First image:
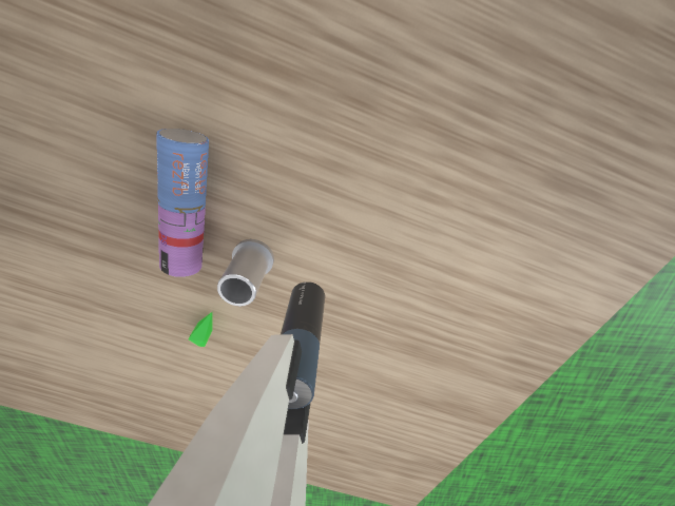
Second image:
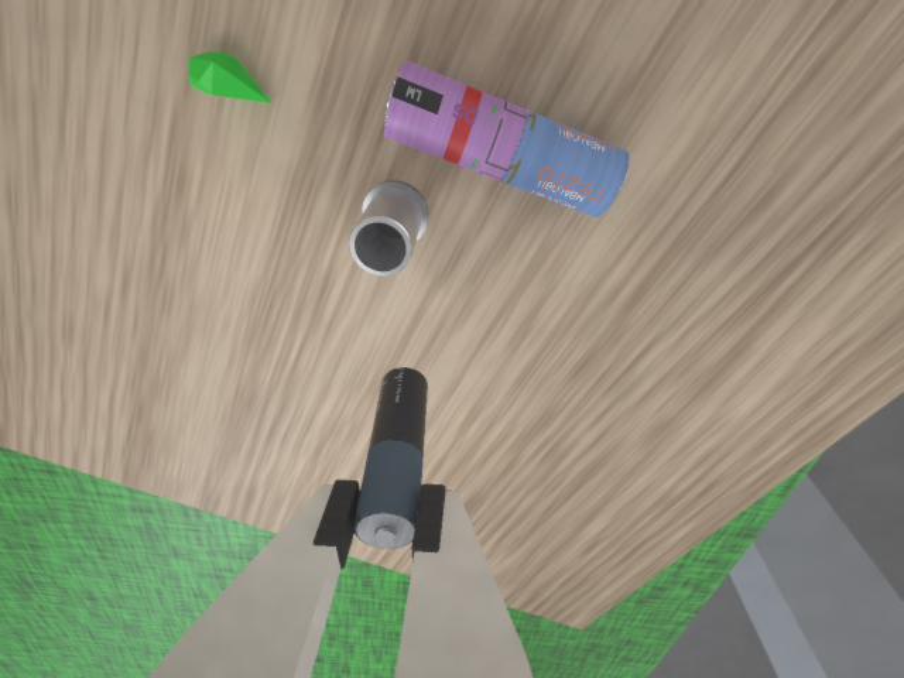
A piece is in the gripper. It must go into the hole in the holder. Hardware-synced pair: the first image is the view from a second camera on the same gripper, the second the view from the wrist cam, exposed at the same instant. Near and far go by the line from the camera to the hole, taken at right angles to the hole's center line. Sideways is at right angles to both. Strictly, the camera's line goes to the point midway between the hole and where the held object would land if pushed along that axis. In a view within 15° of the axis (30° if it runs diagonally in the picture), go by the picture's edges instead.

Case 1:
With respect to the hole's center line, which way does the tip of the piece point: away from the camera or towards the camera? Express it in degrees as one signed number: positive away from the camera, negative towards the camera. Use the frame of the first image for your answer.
3
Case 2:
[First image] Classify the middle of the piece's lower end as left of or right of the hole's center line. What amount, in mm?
right, 30.6 mm
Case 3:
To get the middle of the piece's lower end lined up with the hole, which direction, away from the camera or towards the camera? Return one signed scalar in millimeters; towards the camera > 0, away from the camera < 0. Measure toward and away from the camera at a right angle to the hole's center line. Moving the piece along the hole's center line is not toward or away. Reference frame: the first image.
-24.0
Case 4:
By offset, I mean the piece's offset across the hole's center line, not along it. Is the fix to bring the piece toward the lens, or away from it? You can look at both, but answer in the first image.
Away from the lens, 24.0 mm.
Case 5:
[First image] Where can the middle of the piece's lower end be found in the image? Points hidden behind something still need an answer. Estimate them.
[308, 295]
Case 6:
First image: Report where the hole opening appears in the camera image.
[236, 291]
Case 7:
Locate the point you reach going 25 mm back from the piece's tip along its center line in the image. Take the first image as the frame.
[300, 335]
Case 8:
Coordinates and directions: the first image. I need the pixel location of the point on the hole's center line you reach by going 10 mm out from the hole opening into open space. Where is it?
[229, 304]
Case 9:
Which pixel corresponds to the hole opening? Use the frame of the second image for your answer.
[380, 247]
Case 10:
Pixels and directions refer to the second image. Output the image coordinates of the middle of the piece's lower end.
[404, 384]
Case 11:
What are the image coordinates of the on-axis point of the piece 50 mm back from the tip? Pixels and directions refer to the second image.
[385, 531]
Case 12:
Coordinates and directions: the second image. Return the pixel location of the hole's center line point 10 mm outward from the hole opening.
[374, 261]
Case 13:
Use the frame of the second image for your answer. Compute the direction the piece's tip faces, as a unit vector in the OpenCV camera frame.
[0.00, -0.56, 0.83]
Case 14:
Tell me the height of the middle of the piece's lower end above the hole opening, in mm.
15.9 mm
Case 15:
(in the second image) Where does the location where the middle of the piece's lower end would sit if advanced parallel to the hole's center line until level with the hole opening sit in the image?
[411, 355]
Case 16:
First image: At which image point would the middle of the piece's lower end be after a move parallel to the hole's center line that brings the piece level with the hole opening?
[312, 274]
